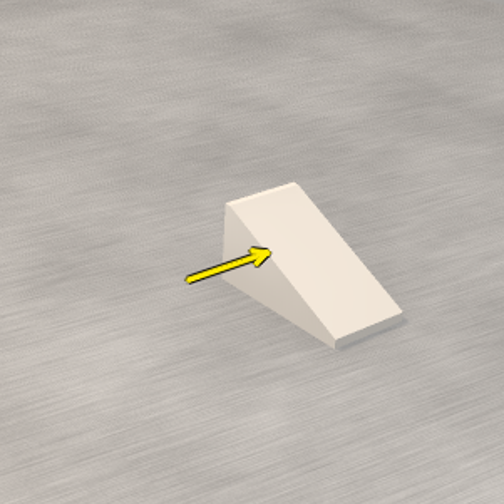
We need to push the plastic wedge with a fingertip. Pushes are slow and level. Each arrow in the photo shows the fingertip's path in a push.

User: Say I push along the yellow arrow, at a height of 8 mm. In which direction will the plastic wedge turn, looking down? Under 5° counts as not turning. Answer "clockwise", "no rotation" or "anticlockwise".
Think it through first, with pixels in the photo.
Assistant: The push goes from (188, 279) to (267, 252).
In the photo, it goes mostly right.
The center of mass is at (297, 264).
The push's line passes above the center of mass.
Pushing right, above the center of mass, turns it clockwise.
Answer: clockwise
